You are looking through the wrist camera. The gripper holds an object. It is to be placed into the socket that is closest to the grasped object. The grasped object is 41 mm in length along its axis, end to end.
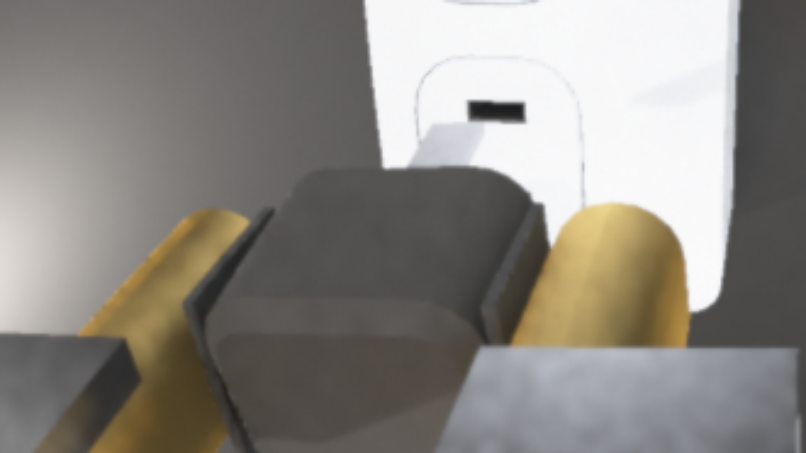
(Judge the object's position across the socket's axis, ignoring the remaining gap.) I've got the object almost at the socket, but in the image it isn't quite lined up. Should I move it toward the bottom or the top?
bottom
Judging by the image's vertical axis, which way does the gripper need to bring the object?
Down
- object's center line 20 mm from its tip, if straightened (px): (414, 262)
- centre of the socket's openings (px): (499, 157)
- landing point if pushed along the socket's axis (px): (497, 129)
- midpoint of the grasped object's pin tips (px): (469, 173)
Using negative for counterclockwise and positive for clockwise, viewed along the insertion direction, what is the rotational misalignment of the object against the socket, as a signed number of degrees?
-4°
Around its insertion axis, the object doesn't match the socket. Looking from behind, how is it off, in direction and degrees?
Counter-clockwise by 4°
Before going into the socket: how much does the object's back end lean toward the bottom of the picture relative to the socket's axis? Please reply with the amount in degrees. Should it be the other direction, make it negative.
+6
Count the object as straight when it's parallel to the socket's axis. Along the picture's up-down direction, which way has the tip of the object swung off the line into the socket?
Upward
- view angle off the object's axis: 37 degrees
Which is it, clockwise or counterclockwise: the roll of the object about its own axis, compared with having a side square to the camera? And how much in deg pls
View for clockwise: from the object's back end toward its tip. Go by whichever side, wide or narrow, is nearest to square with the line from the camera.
33 degrees counterclockwise
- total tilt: 6 degrees
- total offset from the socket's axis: 4.0 mm
